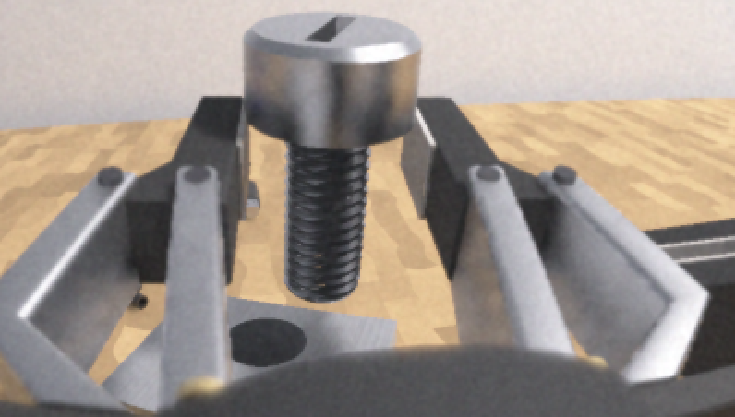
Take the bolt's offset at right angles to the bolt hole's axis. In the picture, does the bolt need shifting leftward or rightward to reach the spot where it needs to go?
It needs shifting leftward.
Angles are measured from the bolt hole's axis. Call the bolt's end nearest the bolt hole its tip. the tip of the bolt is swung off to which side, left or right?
left
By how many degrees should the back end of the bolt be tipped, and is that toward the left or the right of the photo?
3°, toward the left.
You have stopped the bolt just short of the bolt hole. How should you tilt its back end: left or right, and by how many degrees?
Left, 3°
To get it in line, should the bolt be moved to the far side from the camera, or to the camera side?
To the camera side, 13.4 mm.
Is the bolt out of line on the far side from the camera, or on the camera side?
On the far side from the camera, 13.4 mm.
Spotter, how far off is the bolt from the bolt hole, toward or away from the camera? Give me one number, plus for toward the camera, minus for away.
-13.4 mm
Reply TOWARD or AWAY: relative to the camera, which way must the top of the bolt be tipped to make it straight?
AWAY
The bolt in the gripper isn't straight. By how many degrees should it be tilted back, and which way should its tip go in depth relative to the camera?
8°, tip toward the camera
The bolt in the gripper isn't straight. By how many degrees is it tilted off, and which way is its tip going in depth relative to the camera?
8°, tip away from the camera
